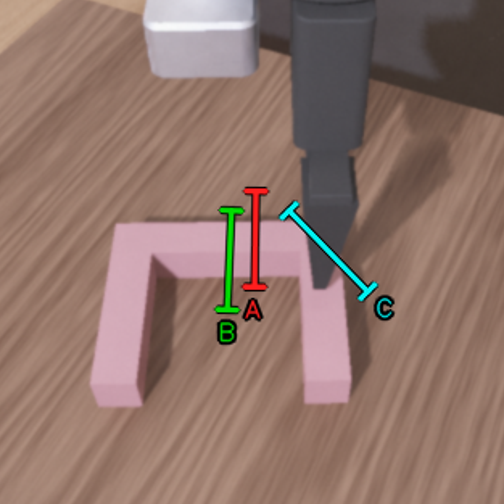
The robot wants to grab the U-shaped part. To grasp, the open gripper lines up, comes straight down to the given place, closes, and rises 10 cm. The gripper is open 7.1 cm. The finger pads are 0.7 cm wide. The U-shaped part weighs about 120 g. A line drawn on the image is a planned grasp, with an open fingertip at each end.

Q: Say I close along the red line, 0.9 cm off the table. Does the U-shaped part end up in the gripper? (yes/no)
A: yes
